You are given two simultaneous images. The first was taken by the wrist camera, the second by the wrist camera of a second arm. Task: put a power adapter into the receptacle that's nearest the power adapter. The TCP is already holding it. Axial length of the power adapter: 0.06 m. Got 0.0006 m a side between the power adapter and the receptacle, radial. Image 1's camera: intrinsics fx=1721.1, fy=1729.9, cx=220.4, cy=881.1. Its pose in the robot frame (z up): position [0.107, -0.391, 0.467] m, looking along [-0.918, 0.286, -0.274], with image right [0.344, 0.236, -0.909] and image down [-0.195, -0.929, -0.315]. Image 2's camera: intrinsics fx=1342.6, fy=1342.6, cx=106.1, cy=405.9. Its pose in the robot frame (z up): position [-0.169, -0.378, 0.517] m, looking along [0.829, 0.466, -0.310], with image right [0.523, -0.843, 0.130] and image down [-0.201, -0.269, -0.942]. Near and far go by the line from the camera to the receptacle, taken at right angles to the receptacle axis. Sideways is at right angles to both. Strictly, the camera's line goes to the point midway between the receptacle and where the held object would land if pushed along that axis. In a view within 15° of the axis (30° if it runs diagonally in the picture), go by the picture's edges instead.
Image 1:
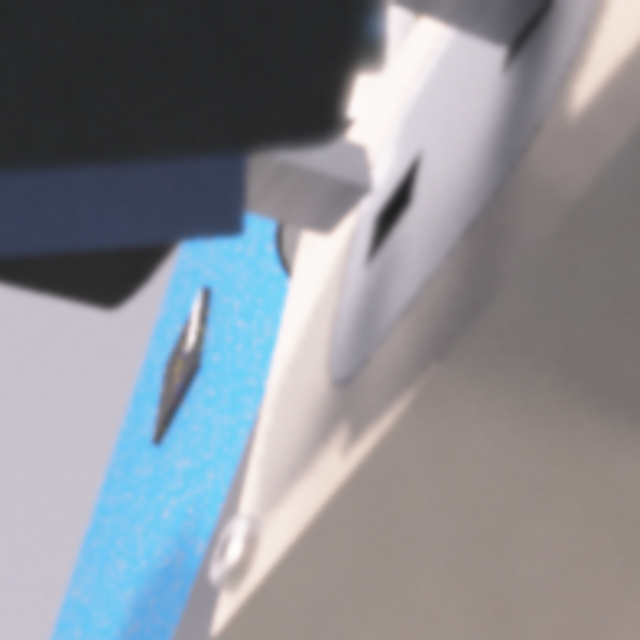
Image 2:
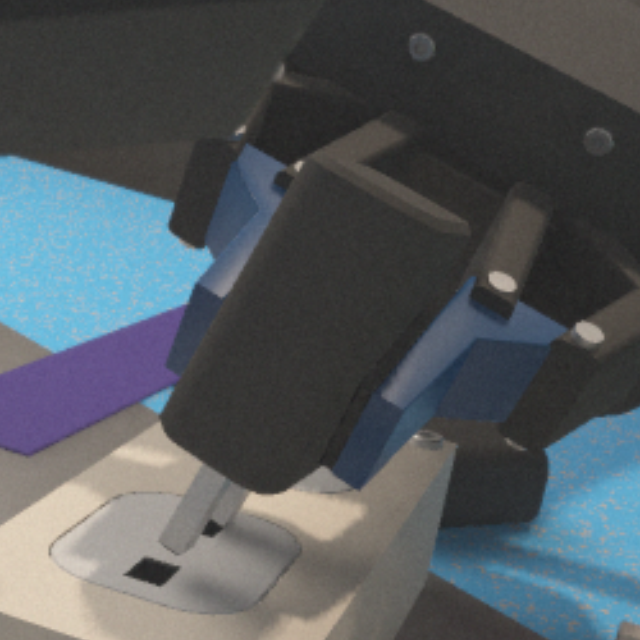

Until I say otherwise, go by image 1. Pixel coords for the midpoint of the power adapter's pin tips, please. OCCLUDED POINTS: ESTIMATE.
(437, 101)
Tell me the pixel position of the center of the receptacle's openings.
(460, 114)
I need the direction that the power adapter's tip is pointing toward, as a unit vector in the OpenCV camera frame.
[0.86, 0.06, 0.51]
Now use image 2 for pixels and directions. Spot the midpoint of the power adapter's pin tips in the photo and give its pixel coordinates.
(196, 531)
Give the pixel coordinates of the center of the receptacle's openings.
(179, 547)
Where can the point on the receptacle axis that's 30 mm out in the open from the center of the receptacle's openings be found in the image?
(209, 363)
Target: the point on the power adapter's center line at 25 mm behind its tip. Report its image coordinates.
(277, 396)
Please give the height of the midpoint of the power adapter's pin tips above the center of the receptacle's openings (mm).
2.5 mm
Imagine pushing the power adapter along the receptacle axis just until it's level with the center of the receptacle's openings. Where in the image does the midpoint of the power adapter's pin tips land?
(194, 546)
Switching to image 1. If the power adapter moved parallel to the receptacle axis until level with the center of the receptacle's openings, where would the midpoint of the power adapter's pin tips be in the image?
(467, 116)
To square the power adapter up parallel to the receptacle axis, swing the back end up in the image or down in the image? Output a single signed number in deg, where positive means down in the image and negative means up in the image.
-5
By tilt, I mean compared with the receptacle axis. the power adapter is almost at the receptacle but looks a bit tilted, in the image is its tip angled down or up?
its tip is angled up.
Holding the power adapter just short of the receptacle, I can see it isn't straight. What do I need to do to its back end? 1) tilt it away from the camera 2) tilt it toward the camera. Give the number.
1
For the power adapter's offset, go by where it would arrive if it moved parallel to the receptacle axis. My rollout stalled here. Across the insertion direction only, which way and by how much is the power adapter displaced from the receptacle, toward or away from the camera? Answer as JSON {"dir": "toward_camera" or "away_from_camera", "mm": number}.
{"dir": "toward_camera", "mm": 2.4}
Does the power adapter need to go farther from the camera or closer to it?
Farther from the camera, by 2.4 mm.
